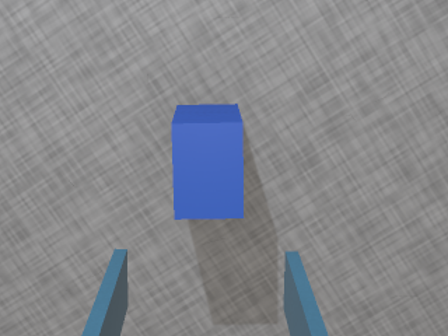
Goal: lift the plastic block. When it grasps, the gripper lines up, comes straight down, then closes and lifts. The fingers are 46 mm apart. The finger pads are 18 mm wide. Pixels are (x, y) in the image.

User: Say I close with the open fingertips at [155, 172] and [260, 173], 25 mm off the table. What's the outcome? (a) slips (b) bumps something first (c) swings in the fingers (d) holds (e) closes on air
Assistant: d
